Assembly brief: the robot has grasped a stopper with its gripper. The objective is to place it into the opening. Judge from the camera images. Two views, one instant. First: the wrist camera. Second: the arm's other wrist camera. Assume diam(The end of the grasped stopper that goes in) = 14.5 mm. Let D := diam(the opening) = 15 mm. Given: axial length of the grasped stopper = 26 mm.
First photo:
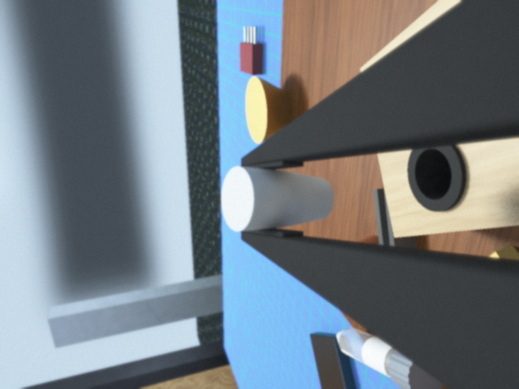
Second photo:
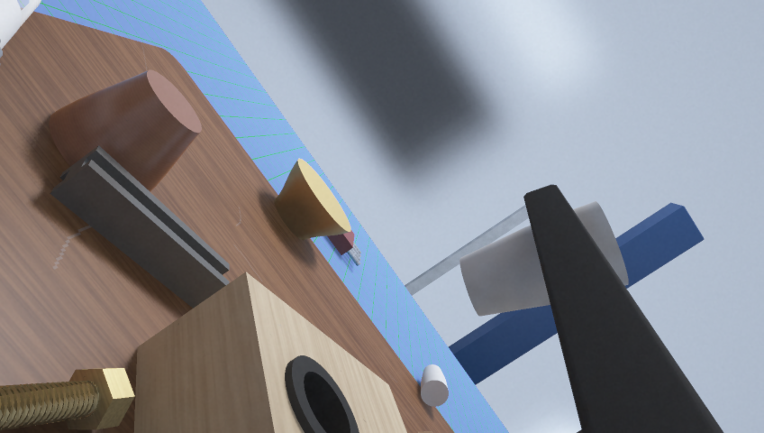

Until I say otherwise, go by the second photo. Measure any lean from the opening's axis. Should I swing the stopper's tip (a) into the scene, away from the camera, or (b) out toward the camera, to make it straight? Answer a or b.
b

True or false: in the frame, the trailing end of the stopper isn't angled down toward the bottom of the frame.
False

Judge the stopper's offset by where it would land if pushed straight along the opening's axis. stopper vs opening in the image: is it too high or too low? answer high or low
high

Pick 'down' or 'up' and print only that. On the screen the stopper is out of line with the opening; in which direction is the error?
up

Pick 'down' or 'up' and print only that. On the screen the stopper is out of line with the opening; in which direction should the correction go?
down
